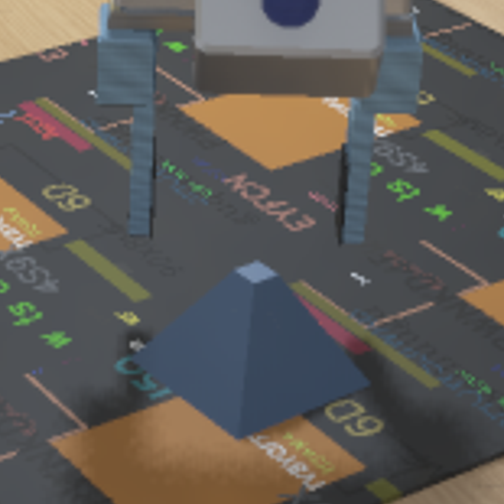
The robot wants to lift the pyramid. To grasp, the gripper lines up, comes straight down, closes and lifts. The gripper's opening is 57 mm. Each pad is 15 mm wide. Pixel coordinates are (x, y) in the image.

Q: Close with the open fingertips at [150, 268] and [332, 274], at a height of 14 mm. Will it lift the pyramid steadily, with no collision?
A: No
